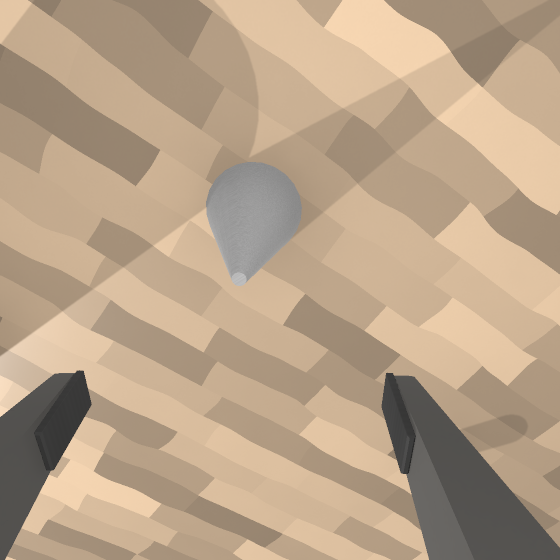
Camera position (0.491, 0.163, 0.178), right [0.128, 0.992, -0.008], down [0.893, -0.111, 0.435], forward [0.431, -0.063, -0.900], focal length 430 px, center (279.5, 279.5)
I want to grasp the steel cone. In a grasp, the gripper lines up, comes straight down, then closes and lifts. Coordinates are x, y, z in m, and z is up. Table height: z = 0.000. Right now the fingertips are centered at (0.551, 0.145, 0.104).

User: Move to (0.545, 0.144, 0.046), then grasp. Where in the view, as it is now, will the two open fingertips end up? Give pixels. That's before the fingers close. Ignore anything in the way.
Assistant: (151, 255) and (343, 256)

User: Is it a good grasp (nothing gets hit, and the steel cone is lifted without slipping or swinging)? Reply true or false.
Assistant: true
